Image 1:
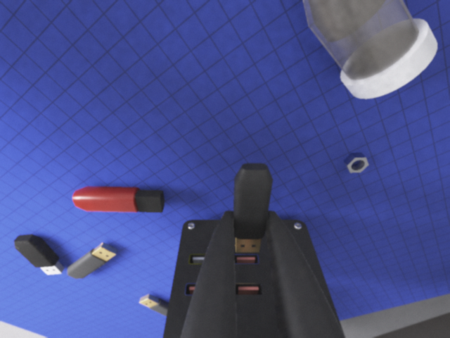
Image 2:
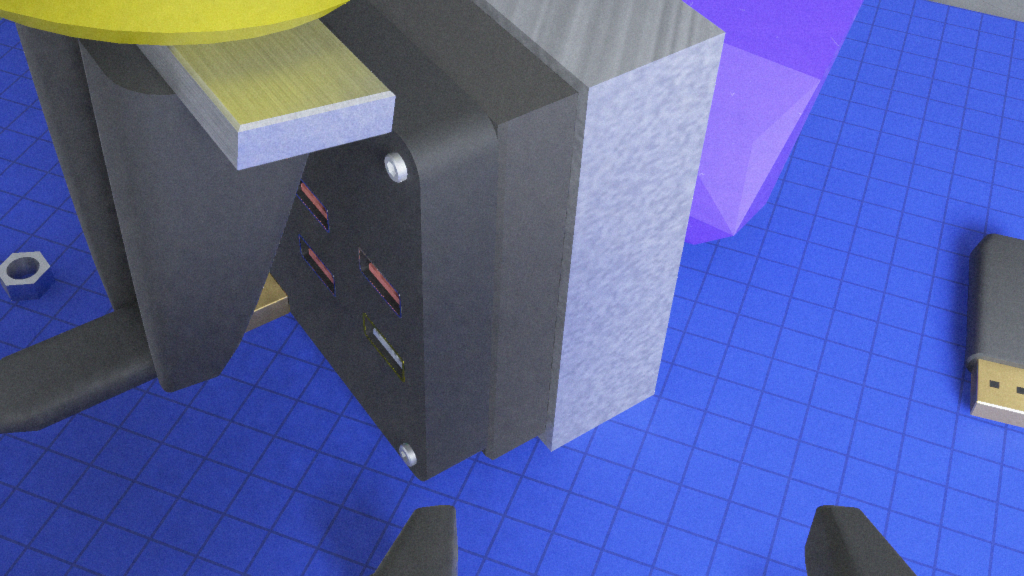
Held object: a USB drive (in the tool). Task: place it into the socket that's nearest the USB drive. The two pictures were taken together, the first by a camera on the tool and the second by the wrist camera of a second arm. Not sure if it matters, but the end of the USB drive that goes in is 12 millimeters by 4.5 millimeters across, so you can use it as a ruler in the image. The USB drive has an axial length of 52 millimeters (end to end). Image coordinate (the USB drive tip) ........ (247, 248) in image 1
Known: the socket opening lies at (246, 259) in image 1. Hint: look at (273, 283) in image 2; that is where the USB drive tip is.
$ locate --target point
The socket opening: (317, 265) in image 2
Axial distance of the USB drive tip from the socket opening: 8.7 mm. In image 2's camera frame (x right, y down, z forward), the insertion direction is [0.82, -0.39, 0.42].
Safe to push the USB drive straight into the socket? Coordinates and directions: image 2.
Yes. It's lined up and straight, so push it straight in.

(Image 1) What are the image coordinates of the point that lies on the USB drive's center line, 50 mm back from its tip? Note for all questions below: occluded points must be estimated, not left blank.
(254, 170)

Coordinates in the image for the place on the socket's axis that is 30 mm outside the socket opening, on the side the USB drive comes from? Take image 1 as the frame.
(249, 220)

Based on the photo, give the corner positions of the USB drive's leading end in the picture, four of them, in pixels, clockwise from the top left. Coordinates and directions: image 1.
(235, 245), (258, 245), (259, 252), (235, 252)

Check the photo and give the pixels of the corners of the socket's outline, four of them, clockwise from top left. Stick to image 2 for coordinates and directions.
(299, 234), (333, 276), (335, 295), (301, 254)

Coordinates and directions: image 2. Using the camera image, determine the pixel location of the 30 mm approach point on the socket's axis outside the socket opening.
(161, 332)

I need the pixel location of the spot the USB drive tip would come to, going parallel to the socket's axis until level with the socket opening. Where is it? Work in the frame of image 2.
(316, 265)

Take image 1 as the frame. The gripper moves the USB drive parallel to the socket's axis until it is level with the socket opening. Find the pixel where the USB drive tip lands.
(246, 258)
